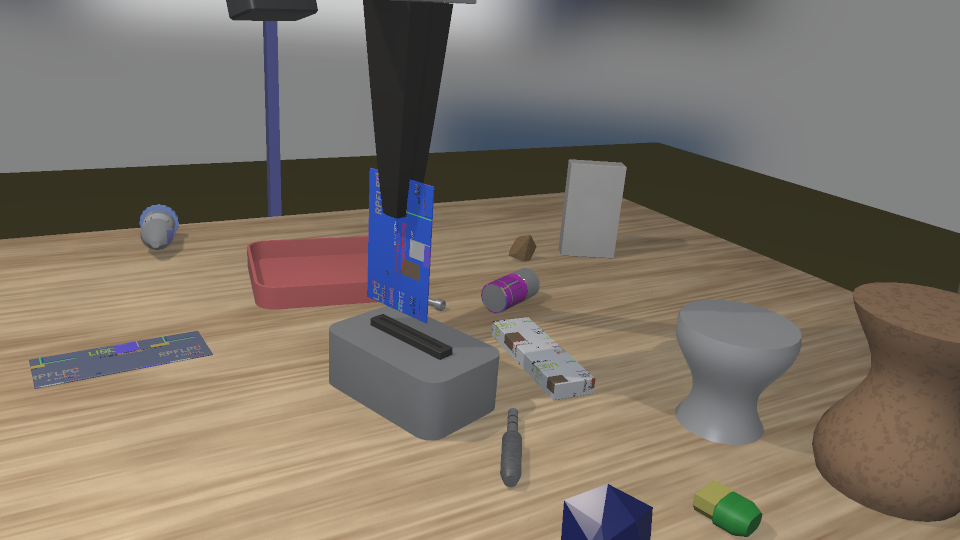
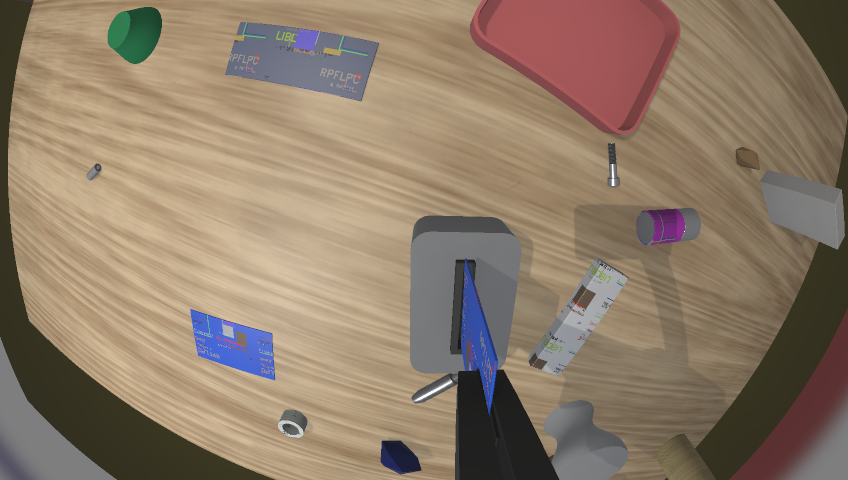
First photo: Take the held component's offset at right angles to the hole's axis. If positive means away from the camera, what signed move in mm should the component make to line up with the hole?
-7.8 mm
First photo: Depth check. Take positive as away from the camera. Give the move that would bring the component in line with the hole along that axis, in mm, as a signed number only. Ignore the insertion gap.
-7.8
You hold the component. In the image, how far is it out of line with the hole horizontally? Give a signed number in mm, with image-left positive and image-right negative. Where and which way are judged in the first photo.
+9.4 mm
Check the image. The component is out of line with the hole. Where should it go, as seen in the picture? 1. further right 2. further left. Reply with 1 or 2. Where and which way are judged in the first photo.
1
